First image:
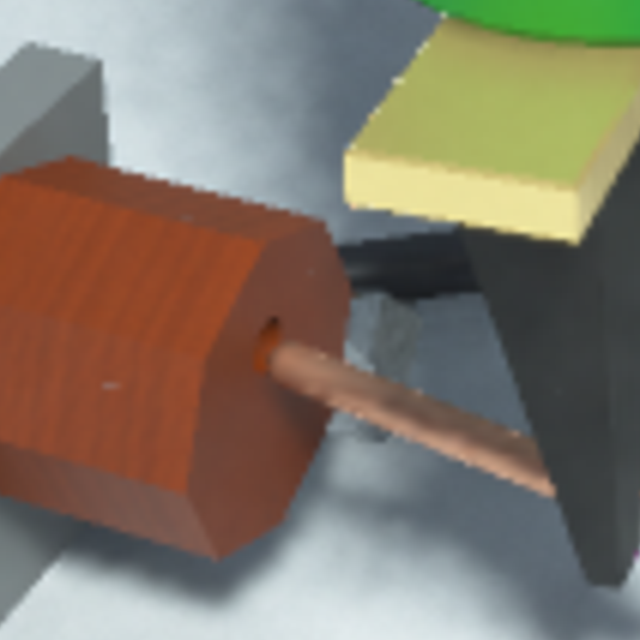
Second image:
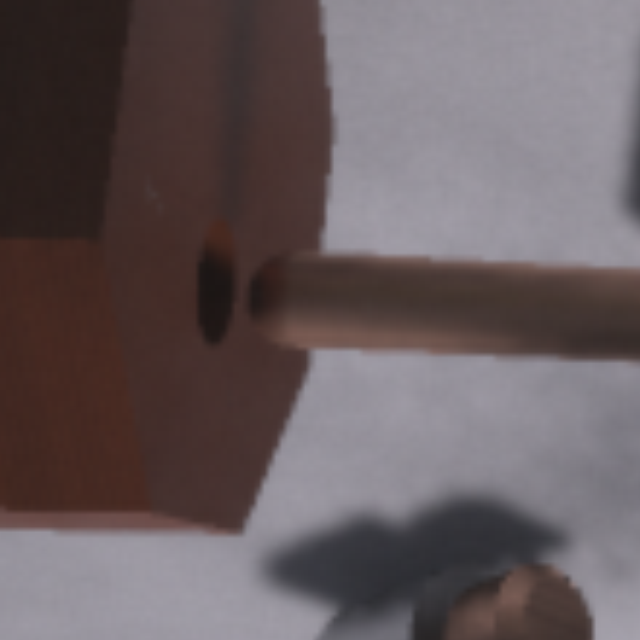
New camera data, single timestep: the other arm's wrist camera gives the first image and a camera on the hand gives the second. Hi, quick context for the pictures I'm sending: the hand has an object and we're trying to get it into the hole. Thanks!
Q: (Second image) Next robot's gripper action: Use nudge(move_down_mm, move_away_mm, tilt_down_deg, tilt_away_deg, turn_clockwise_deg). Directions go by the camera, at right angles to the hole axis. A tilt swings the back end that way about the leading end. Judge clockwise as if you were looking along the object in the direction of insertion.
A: nudge(-0.7, -1.4, -1, -7, 0)
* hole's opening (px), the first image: [267, 346]
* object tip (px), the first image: [271, 356]
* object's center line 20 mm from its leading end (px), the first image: [412, 414]
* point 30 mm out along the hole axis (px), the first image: [493, 407]
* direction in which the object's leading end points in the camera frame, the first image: [-0.87, -0.32, 0.38]
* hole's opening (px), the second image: [217, 283]
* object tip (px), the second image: [247, 296]
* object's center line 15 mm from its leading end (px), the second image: [515, 309]
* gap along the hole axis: 1 mm
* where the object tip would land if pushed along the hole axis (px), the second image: [223, 295]
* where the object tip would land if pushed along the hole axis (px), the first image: [261, 354]

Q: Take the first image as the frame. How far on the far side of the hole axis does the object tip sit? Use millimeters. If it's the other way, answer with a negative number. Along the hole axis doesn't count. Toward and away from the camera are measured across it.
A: -1

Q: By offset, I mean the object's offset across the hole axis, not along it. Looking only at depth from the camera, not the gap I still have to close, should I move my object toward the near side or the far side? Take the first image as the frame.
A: Toward the far side.
